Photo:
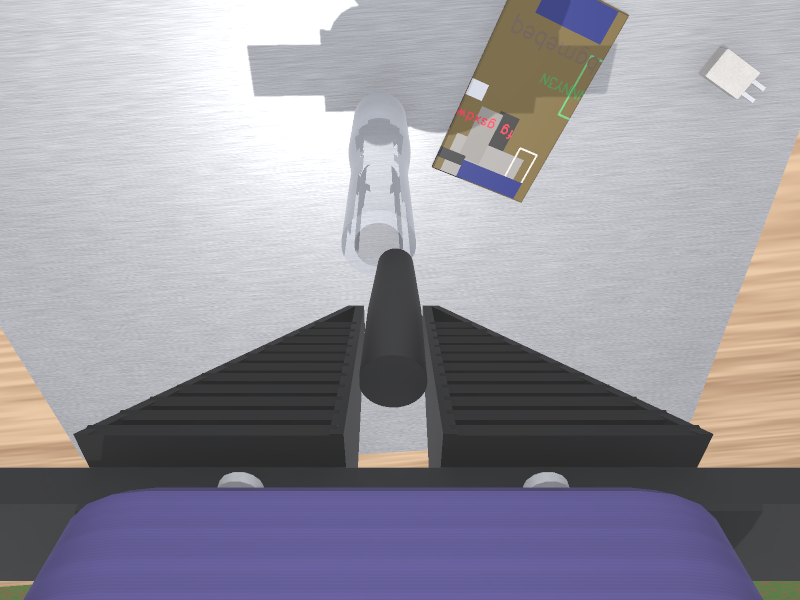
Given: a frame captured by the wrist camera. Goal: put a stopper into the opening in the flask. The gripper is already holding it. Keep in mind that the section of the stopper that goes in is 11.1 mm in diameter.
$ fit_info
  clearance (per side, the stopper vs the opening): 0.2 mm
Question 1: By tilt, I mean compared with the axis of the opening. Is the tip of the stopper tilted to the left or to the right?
The tip is tilted to the right.

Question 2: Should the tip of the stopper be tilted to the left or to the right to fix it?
The tip should be tilted to the left.

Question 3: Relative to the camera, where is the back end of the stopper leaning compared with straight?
Toward the camera

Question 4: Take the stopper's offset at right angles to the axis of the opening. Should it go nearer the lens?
Yes

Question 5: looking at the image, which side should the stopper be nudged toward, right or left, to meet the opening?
left
